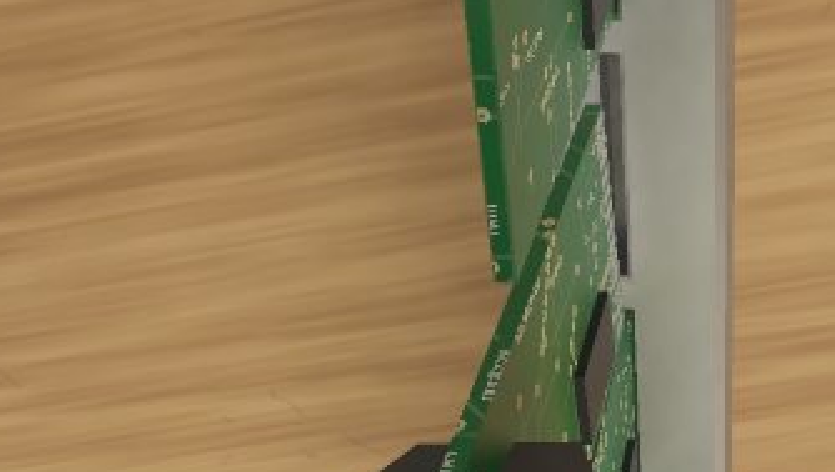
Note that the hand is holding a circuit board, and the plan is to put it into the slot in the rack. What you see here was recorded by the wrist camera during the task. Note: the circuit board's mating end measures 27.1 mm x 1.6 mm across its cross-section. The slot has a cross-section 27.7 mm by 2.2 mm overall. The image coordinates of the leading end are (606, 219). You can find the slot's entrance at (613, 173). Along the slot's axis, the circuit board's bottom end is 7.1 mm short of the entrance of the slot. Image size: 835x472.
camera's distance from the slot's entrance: 13.7 cm
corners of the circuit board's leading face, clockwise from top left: (586, 102), (602, 102), (625, 325), (610, 325)
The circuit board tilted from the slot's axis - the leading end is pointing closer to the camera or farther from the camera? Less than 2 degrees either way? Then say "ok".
ok
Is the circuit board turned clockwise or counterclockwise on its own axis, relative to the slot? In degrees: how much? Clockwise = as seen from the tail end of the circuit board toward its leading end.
counterclockwise, 3 degrees
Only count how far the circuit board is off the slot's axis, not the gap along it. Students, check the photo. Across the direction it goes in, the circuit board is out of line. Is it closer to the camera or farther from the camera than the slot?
Farther
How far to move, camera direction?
1.1 mm toward the camera.
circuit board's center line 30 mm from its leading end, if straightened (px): (551, 421)
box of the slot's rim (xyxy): [597, 56, 628, 279]
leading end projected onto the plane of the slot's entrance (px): (616, 183)
